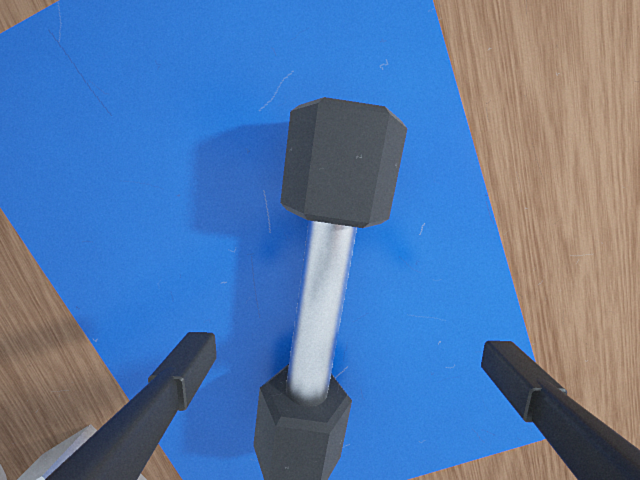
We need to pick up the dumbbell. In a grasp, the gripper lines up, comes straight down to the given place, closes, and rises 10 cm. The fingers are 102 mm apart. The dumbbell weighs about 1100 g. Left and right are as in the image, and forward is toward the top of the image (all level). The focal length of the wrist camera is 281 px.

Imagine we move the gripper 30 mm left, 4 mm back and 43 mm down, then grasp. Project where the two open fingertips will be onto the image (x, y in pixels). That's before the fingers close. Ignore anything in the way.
[192, 303] and [380, 309]

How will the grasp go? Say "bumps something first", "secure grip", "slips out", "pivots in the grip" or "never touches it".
secure grip
